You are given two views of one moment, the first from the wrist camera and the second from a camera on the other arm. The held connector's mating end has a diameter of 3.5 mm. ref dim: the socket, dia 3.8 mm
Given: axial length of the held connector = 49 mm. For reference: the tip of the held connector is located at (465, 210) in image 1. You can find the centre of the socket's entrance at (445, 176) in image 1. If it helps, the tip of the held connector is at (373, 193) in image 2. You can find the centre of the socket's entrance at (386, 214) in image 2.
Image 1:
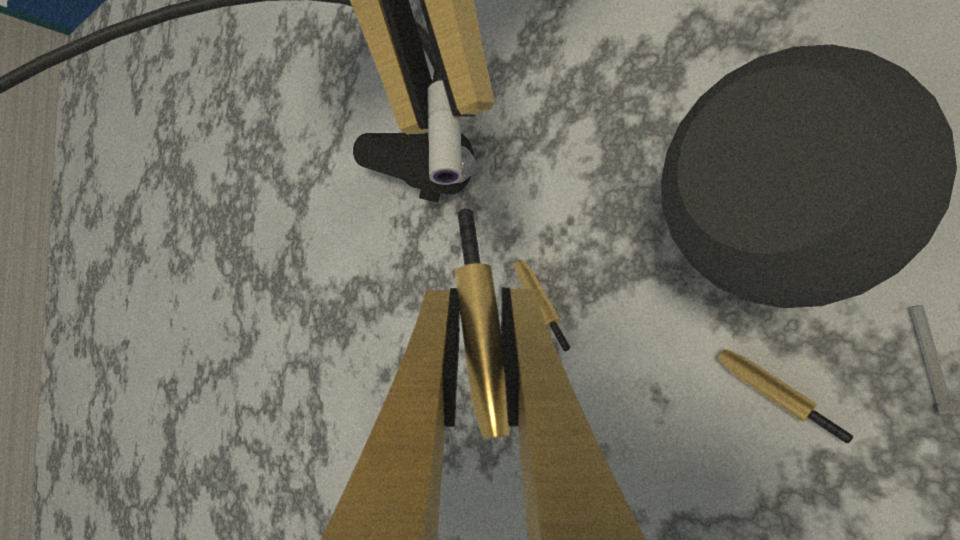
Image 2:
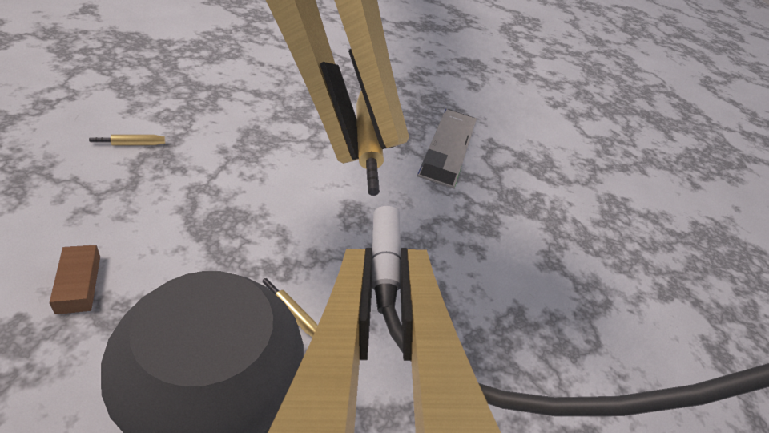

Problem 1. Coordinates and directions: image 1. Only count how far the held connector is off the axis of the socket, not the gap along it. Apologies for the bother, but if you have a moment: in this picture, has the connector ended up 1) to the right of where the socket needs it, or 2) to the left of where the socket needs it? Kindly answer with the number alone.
1
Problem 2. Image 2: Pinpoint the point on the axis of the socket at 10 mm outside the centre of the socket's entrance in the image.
(386, 187)
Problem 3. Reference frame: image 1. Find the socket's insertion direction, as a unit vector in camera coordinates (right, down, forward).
[-0.04, -0.94, 0.34]
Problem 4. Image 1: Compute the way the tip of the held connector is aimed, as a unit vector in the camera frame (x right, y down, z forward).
[-0.13, -0.93, 0.33]
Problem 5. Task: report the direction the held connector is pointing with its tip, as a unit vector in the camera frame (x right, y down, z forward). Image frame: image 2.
[0.07, 0.77, -0.64]
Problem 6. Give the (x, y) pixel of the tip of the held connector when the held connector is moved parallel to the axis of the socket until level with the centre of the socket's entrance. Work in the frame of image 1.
(463, 174)
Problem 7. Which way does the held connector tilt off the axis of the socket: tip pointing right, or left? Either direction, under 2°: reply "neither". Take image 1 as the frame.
left
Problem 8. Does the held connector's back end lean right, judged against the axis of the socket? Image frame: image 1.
yes
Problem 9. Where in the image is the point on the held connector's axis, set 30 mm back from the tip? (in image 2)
(368, 127)
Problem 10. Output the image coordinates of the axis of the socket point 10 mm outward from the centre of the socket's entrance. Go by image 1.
(446, 216)
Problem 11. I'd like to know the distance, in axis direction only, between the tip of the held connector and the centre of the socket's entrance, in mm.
9.0 mm
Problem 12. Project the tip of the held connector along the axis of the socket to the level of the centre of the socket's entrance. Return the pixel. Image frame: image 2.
(373, 217)
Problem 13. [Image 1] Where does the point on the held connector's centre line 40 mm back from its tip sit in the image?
(490, 392)
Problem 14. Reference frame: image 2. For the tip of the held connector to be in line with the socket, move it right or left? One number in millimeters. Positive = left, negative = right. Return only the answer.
-3.8
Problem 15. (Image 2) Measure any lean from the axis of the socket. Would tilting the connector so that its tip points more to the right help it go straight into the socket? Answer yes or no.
no
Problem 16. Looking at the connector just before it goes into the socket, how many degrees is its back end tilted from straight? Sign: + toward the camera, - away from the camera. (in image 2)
-3°
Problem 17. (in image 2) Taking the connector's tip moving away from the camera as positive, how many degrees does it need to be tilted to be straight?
3°
